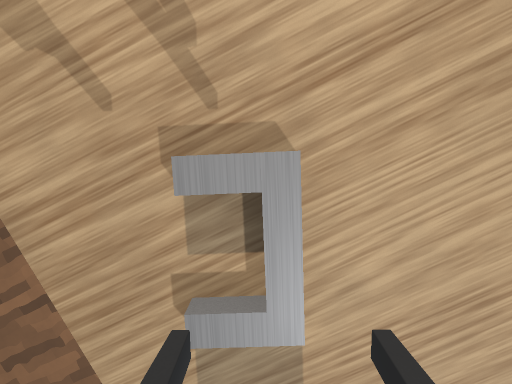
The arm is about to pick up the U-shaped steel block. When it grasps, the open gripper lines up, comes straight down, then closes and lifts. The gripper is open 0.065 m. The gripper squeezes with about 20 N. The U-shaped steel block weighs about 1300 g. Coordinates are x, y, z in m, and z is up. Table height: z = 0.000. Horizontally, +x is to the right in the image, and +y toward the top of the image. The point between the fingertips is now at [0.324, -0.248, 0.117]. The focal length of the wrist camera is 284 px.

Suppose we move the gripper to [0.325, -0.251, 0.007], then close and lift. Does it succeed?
Yes.

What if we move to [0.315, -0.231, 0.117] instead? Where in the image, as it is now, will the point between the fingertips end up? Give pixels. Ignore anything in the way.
[255, 298]

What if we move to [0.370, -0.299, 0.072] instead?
[357, 375]

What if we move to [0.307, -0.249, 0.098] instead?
[237, 315]
